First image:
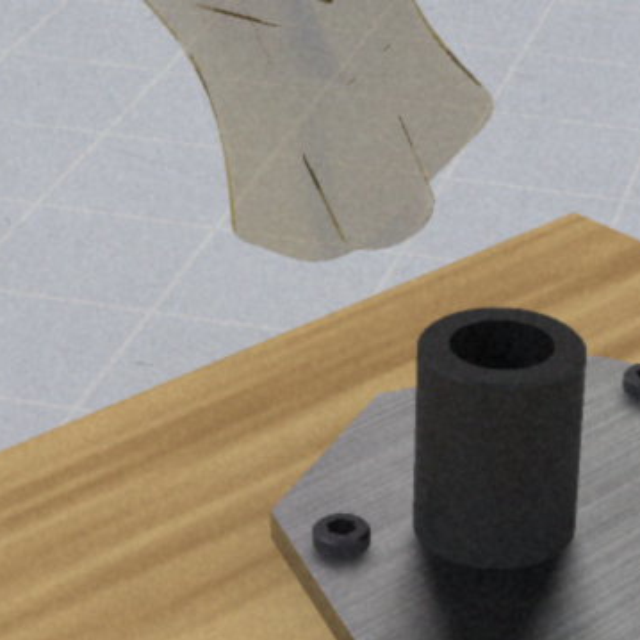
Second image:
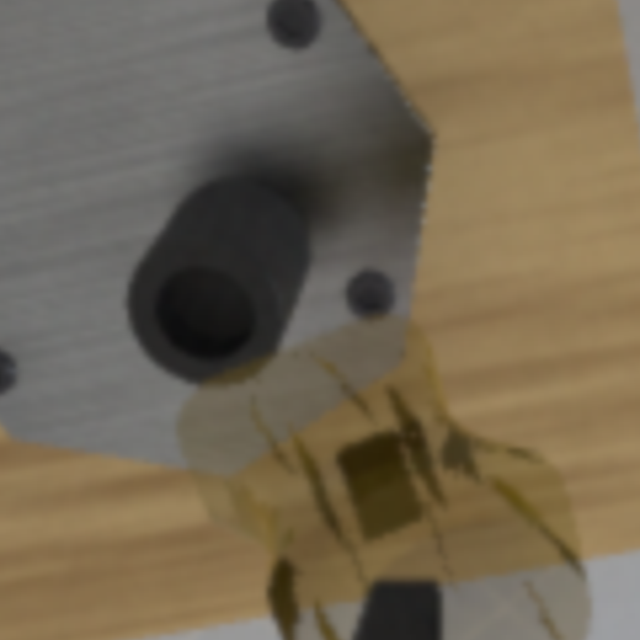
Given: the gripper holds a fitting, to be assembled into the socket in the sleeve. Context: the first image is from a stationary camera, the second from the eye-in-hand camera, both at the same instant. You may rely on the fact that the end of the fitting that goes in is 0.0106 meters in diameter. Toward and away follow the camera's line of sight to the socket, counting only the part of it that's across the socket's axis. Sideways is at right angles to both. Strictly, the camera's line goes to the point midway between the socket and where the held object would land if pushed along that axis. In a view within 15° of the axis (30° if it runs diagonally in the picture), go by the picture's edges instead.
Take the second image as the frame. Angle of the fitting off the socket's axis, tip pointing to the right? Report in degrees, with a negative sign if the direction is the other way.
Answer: -22
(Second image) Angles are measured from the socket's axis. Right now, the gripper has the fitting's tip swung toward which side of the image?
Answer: Left
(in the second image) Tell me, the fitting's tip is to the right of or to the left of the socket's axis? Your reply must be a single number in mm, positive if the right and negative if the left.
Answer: 12.9
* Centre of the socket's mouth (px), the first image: (502, 344)
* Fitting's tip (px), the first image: (387, 217)
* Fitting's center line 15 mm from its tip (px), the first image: (336, 103)
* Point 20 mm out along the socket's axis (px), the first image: (509, 174)
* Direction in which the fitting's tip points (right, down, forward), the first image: [0.30, 0.69, 0.66]
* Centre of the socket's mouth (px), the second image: (205, 314)
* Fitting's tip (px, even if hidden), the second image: (298, 399)
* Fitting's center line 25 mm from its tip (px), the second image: (371, 498)
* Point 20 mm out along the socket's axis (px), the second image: (169, 382)
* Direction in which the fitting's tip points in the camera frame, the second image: [-0.41, -0.50, 0.77]
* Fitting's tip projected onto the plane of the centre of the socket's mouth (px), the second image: (317, 341)
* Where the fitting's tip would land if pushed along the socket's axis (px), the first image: (385, 360)
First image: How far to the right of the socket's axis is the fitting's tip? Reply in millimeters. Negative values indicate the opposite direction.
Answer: -12.5
